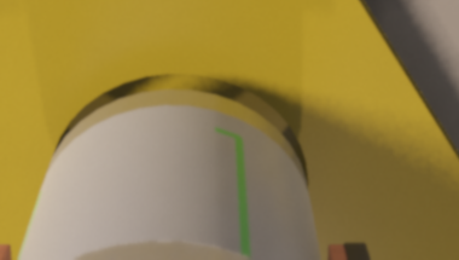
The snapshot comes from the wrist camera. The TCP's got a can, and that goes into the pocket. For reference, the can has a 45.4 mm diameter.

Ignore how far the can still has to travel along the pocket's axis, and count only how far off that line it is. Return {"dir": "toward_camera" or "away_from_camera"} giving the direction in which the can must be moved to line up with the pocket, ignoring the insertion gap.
{"dir": "away_from_camera"}
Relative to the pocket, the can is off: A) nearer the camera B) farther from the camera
A
